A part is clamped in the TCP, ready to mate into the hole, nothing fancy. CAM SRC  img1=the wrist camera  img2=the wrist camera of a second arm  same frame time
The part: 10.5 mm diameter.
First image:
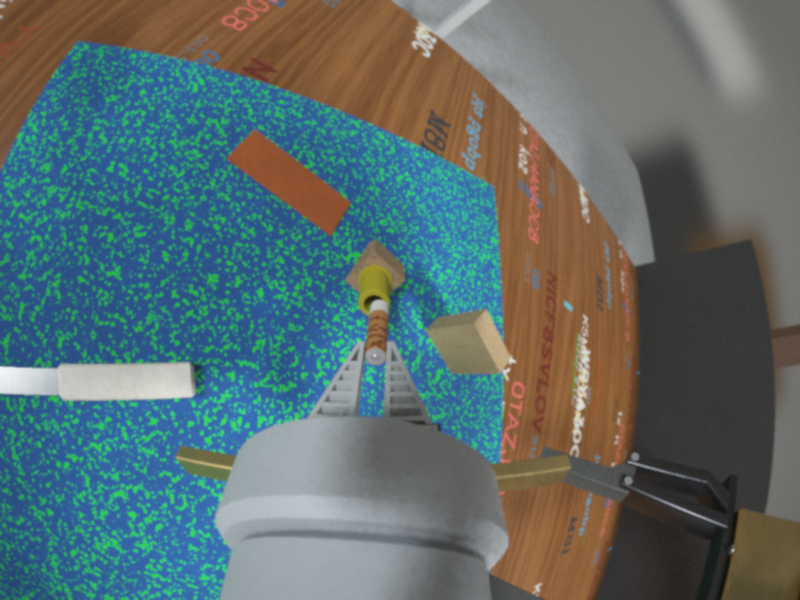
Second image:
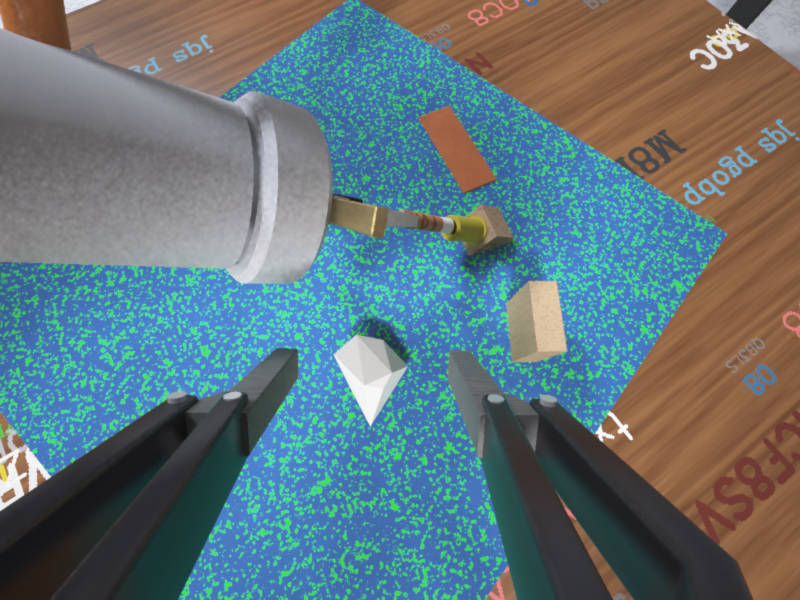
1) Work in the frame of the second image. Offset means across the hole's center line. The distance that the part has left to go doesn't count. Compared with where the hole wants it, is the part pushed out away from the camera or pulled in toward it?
Pulled in

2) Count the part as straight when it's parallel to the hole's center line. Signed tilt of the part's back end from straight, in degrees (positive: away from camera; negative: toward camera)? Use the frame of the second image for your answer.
+2°

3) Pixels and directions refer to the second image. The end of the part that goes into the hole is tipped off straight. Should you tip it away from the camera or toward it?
away

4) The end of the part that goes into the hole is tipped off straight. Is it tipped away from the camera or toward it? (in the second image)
toward

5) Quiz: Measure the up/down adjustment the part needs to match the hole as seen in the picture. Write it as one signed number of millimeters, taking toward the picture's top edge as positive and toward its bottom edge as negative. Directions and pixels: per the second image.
-1.1 mm

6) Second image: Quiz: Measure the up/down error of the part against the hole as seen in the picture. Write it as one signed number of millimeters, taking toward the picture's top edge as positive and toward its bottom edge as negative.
+1.1 mm

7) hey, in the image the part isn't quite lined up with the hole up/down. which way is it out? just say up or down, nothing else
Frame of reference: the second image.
up
